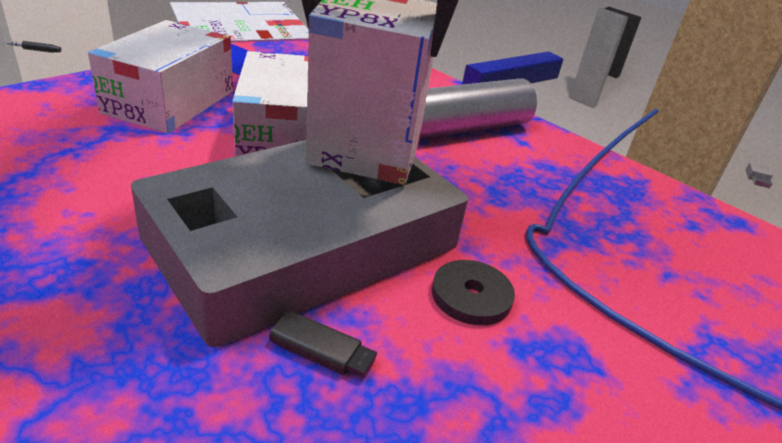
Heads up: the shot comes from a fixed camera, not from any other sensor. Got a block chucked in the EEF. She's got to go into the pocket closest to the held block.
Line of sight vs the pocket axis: 60°
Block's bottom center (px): (364, 152)
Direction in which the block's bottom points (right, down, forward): [-0.11, 0.75, 0.66]
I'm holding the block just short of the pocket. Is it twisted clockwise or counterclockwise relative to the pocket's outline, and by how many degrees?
Counterclockwise, 42 degrees.
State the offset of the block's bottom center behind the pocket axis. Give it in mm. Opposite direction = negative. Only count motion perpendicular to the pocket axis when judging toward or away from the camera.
2
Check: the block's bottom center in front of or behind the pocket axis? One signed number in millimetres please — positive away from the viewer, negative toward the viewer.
2
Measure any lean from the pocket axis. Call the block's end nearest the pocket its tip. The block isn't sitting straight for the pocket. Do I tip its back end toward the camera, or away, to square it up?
Away
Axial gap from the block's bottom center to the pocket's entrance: 5 mm
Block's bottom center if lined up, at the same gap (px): (368, 155)
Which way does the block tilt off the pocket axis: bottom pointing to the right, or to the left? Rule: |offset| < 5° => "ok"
ok
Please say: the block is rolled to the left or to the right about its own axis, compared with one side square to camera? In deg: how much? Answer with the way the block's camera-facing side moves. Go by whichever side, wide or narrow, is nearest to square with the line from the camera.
10° left
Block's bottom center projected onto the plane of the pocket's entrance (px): (364, 159)
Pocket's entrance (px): (367, 162)
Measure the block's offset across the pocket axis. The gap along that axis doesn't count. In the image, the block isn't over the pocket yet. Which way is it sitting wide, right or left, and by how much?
Left, 2 mm
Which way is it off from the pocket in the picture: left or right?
Left
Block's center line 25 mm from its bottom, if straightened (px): (368, 115)
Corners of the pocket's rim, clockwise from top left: (306, 147), (371, 132), (430, 177), (363, 198)
